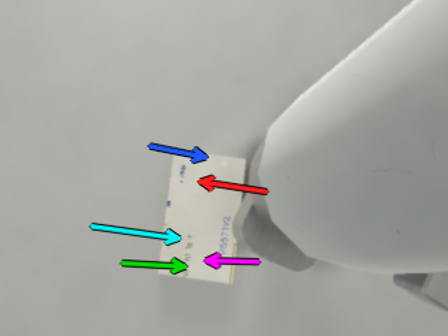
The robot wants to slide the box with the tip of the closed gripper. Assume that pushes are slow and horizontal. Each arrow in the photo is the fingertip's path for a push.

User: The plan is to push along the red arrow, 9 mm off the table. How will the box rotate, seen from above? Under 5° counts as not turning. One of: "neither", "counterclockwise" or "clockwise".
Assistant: counterclockwise
